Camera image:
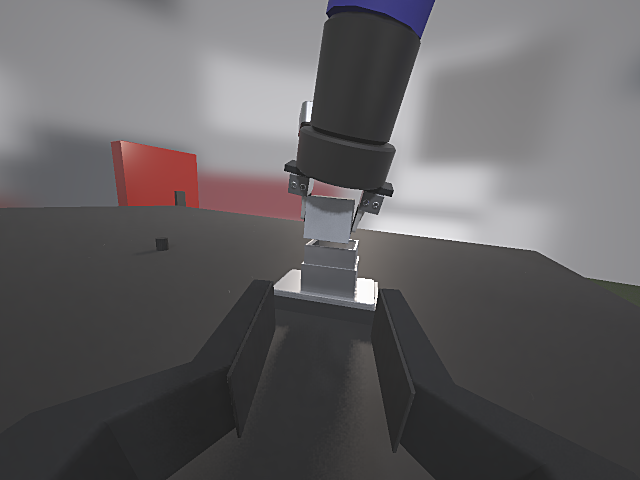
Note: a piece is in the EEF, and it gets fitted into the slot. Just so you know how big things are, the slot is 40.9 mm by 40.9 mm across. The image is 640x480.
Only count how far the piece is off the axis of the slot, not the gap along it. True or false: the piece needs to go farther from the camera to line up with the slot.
True

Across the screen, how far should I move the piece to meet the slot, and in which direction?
5 mm to the right

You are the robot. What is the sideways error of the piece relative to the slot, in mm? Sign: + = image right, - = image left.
-5 mm

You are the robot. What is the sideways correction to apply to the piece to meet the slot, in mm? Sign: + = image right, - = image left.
+5 mm
